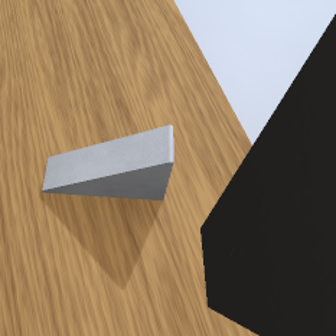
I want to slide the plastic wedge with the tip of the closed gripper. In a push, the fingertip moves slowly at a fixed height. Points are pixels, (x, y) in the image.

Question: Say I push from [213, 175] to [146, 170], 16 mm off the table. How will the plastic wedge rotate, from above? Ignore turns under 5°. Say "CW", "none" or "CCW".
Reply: none
